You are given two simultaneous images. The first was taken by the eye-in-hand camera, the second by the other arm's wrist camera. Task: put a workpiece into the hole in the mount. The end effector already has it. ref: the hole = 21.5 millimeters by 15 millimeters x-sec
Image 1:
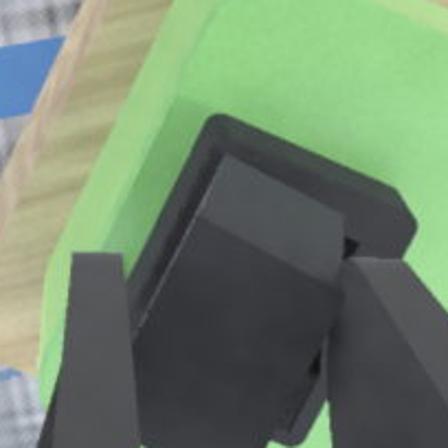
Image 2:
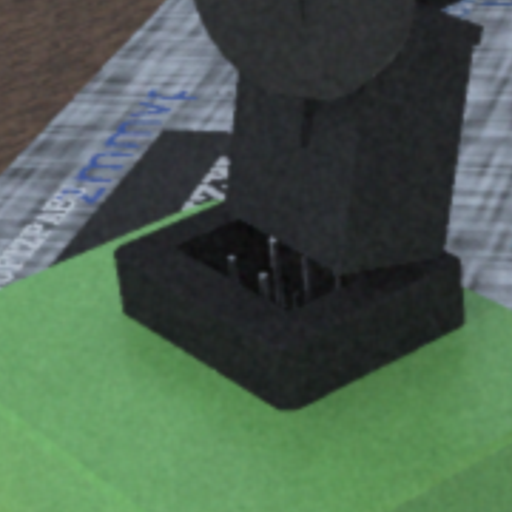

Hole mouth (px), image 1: (260, 297)
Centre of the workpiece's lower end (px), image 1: (243, 263)
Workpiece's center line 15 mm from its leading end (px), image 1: (230, 313)
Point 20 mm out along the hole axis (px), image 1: (288, 395)
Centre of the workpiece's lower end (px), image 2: (332, 234)
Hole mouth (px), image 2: (283, 253)
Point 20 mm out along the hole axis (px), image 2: (264, 88)
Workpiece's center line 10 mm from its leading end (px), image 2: (342, 148)
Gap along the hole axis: 2.0 mm
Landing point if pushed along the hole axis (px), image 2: (333, 250)
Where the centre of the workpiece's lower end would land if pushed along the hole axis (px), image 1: (241, 255)

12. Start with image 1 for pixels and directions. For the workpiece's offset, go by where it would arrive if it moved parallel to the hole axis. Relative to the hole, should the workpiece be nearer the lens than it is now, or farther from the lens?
Farther

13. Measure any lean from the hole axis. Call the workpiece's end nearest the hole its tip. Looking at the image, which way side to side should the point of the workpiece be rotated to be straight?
Left

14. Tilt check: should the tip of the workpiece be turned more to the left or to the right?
left

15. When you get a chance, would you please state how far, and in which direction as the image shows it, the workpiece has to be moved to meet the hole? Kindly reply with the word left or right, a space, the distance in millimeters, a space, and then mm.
right 0.8 mm

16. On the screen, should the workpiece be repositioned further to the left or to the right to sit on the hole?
It should be repositioned further to the right.

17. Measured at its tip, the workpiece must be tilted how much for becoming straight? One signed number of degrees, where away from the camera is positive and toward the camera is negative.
-10.0°

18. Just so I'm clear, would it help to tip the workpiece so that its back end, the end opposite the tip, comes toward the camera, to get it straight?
No

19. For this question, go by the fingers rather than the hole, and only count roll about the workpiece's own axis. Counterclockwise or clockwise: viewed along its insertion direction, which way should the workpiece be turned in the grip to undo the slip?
It should be turned counterclockwise in the grip.

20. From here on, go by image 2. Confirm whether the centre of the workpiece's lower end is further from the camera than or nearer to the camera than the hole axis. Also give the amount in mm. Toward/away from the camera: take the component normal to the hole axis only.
Nearer, 0.6 mm

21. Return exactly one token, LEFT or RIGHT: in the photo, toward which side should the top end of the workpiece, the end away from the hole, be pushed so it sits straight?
LEFT

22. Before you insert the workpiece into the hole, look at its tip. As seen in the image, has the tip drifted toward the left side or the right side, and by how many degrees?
The left side, 12.1 degrees
